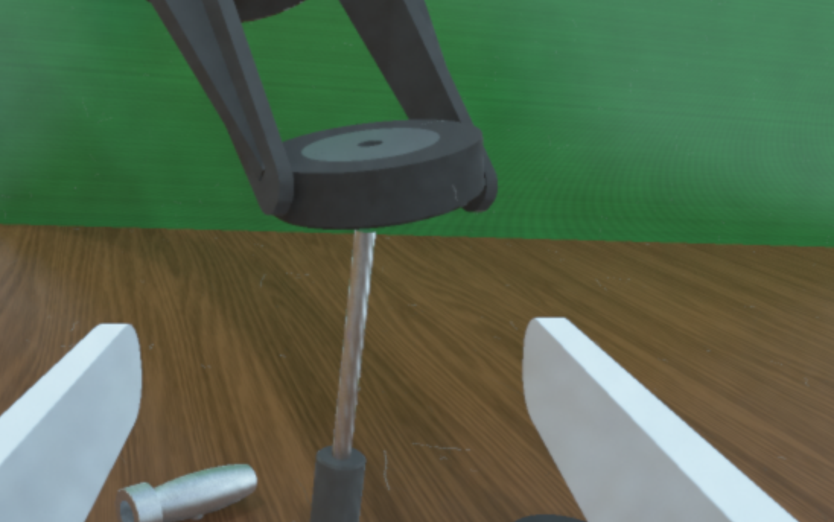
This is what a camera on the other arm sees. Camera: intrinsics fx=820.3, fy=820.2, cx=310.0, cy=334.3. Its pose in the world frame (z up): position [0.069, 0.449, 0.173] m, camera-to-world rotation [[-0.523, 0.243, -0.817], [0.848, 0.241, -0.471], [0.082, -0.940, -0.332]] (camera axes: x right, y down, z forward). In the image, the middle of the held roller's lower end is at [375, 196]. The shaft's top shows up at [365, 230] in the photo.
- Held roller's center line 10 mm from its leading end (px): [370, 148]
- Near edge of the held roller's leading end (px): [374, 229]
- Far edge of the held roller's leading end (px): [375, 170]
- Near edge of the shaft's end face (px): [364, 232]
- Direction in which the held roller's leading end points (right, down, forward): [0.12, 0.90, 0.41]
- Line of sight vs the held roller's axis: 75°
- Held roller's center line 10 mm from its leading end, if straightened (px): [380, 147]
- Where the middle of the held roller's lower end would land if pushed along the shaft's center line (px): [370, 234]
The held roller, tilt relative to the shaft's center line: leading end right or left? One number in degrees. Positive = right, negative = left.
11
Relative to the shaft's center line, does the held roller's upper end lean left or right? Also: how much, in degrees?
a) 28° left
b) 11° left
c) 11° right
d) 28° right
b
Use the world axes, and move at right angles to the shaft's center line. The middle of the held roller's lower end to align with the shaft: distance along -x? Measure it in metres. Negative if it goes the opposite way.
0.002
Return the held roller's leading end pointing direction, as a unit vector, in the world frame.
[-0.18, 0.13, -0.97]
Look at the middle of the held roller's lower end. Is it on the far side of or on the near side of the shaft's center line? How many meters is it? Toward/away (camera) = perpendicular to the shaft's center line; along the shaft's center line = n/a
Near side, 0.003 m
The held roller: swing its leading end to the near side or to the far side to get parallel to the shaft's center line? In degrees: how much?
Near side, 6°
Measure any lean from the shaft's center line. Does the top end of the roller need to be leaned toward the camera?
No
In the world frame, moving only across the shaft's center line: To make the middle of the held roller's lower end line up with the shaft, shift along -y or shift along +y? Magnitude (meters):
-y, 0.002 m
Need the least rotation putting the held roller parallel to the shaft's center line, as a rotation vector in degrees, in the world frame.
[-7, -11, 0]
